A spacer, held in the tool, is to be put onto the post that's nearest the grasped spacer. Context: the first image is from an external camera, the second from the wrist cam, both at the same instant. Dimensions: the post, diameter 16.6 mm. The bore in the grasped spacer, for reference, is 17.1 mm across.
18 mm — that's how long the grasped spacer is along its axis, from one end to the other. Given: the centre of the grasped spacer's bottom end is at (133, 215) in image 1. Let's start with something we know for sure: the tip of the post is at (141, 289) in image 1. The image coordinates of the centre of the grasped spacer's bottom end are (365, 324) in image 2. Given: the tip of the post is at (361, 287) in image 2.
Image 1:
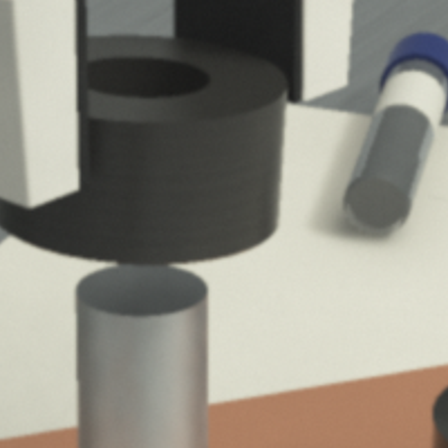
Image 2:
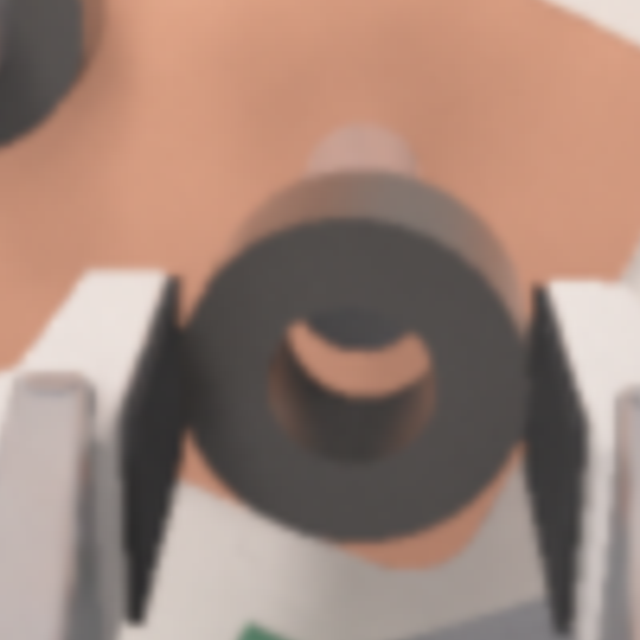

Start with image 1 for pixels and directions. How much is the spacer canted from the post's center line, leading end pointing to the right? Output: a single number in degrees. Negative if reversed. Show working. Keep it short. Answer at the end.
Leading end at (133, 215)
10 mm back along its center line: (137, 139)
If it were straight, that would be at (133, 141)
The difference has a component of 4.2 px to the right
At about 8.15 px/mm, that's 4.2 / 8.15 = 0.5 mm
Its rear end leans asin(0.5 / 10) = 3° that way, so its leading end points to the left
Answer: -3
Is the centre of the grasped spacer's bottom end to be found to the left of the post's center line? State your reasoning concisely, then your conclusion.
Leading end at (133, 215), post at (141, 289)
Gap along the axis ≈ 10.0 mm
Pushed straight on, it lands at (134, 288)
Its miss has a component of 7.0 px to the left
Scale that way ≈ 8.01 px/mm
Offset = 7.0 / 8.01 = 0.9 mm
Answer: yes
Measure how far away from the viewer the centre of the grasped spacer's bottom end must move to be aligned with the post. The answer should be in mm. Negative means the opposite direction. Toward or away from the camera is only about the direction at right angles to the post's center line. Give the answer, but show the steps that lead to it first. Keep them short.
Image 1: leading end at (133, 215), post at (141, 289)
Image 2: leading end at (365, 324), post at (361, 287)
Let g be the gap along the axis, d the offset away from image 1's camera, and s the offset to the right in image 1
s ≈ -0.9 mm
In image 1 it looks 9.2 mm out along the axis: 0.91 g + 0.41 d = 9.2
In image 2 it looks 0.4 mm across the axis (right is positive): -0.72 d - 0.69 s = 0.4
Solving: g = 10.0 mm, d = 0.3 mm
Answer: -0.3
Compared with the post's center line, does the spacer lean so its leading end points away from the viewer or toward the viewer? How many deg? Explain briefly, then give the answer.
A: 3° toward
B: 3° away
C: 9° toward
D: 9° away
Leading end at (133, 215)
10 mm back along its center line: (137, 139)
If it were straight, that would be at (133, 141)
The difference has a component of 1.7 px away from the viewer
At about 2.97 px/mm, that's 1.7 / 2.97 = 0.6 mm
Its rear end leans asin(0.6 / 10) = 3° that way, so its leading end points toward the viewer
Answer: A
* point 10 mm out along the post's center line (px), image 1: (140, 216)
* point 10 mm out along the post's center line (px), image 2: (361, 317)
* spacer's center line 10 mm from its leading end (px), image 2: (357, 357)
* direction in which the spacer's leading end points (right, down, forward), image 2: [0.07, -0.27, 0.96]
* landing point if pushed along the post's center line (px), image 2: (365, 293)
